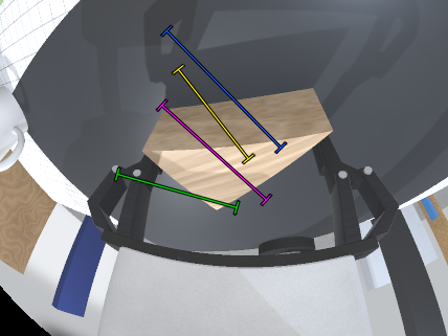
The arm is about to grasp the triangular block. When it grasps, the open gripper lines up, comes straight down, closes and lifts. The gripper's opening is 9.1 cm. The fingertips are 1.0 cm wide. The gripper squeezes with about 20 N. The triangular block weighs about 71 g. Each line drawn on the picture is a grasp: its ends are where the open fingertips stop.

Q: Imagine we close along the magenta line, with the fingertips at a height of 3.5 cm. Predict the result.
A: It's held firmly, and lifts cleanly.
